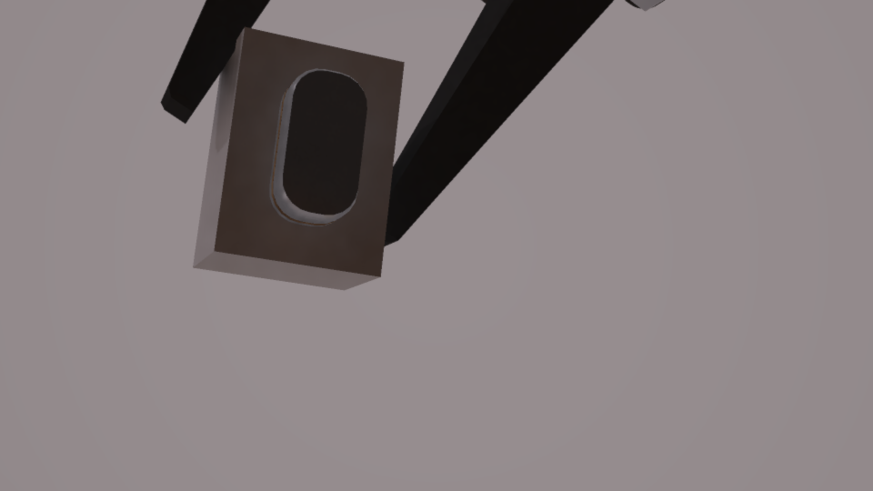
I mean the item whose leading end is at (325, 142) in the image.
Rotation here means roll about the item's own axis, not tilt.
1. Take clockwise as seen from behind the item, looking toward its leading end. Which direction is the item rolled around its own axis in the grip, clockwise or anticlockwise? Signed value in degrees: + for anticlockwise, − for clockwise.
-24

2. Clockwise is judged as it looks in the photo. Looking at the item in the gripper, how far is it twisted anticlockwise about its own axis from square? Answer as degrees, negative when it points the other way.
24

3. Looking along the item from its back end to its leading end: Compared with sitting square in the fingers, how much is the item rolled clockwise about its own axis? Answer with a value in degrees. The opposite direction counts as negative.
24

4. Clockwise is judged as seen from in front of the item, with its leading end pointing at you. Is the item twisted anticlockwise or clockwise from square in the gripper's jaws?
anticlockwise
